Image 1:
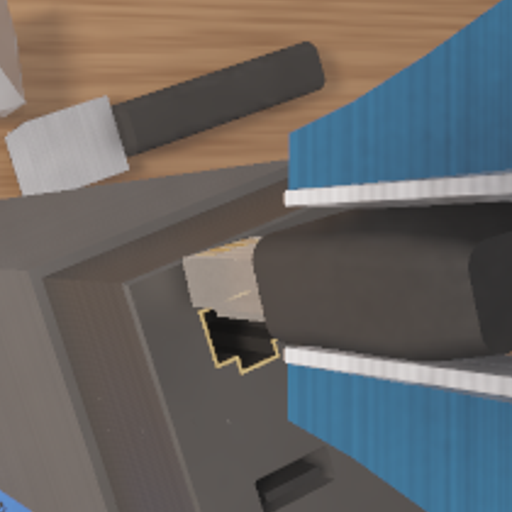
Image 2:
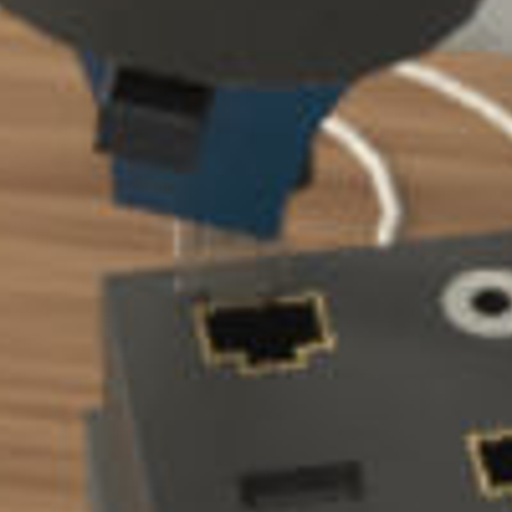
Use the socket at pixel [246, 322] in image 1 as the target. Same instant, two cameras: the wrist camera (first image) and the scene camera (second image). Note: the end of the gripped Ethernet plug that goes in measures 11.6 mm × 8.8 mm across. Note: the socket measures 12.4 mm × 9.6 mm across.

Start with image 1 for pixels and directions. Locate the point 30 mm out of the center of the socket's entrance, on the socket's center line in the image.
[476, 350]
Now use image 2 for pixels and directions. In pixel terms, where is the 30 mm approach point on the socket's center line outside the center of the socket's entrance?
[261, 105]
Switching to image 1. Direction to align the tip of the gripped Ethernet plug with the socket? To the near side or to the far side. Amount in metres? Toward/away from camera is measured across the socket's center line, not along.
Far side, 0.005 m
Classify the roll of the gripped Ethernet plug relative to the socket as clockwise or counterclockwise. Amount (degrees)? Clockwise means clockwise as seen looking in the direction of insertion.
Clockwise, 5.6°
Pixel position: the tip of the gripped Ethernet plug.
[222, 271]
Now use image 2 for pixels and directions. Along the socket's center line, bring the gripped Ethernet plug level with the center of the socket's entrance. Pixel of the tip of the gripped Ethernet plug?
[231, 277]
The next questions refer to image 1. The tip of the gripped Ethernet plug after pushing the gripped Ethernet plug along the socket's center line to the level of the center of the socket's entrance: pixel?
[216, 271]
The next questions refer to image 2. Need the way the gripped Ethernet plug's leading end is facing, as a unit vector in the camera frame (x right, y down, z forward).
[0.04, 0.84, 0.55]
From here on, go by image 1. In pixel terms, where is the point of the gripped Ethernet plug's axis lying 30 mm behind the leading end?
[449, 280]
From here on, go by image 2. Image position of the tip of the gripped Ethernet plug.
[231, 270]
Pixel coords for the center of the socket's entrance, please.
[263, 327]
